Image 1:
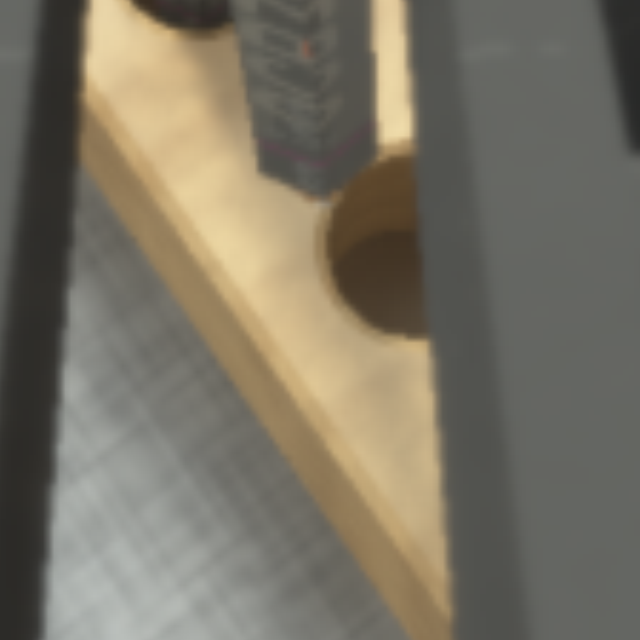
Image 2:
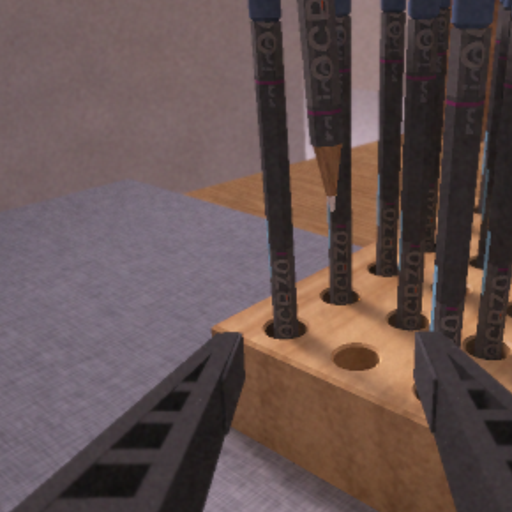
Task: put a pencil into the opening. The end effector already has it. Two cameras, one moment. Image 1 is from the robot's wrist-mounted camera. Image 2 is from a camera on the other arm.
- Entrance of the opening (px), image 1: (415, 243)
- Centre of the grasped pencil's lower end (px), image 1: (321, 202)
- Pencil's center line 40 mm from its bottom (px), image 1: (302, 19)
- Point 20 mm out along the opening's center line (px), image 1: (426, 194)
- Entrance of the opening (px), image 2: (356, 356)
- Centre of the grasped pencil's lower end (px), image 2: (332, 211)
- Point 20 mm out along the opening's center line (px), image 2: (356, 301)
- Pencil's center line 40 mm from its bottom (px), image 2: (319, 46)
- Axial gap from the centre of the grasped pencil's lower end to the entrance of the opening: 51 mm
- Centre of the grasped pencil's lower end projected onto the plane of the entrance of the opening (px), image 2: (335, 371)
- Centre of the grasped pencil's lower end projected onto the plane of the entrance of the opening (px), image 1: (310, 327)
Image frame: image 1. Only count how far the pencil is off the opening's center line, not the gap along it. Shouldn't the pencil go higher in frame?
Yes
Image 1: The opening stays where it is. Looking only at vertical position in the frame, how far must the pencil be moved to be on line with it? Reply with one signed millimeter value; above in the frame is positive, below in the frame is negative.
+7 mm
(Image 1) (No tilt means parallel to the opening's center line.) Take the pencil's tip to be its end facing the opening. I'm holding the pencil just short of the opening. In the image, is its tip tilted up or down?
Down
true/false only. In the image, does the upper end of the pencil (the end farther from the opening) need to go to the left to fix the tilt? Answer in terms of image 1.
false
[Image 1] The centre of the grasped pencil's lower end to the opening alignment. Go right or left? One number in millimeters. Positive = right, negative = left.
9
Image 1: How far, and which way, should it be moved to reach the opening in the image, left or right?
9 mm right
